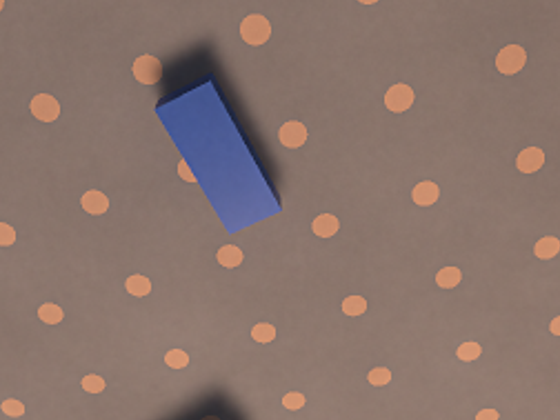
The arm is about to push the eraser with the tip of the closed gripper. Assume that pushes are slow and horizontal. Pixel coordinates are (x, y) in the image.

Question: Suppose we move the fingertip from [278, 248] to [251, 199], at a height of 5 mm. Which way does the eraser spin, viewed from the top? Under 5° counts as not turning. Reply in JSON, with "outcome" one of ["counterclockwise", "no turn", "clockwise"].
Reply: {"outcome": "no turn"}
